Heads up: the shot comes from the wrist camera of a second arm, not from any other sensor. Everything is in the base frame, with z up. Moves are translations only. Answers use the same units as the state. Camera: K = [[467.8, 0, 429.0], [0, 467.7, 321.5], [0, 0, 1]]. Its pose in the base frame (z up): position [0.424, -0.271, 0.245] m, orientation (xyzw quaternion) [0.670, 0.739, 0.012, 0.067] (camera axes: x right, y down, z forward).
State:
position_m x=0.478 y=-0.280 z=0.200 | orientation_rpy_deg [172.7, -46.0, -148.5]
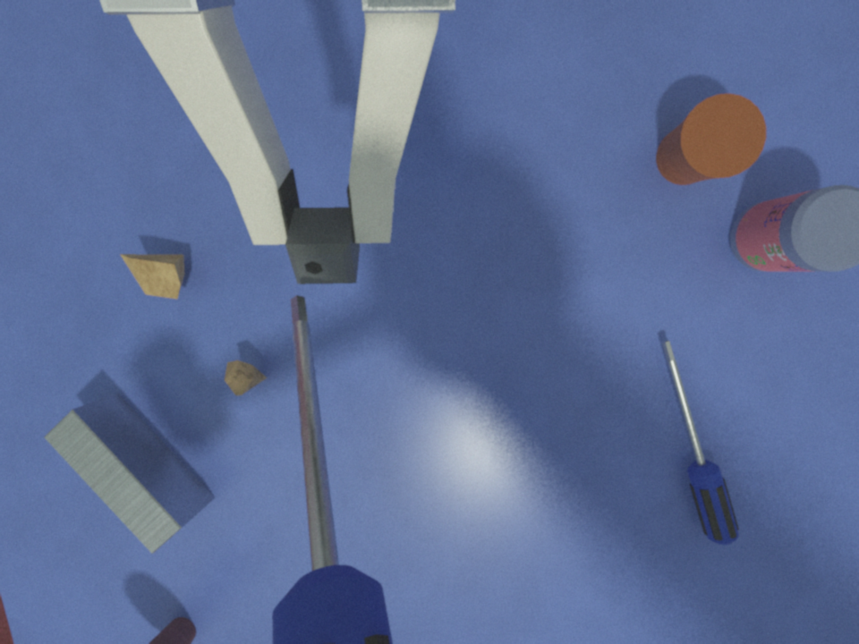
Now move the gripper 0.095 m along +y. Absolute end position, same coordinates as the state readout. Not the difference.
x=0.478 y=-0.185 z=0.200
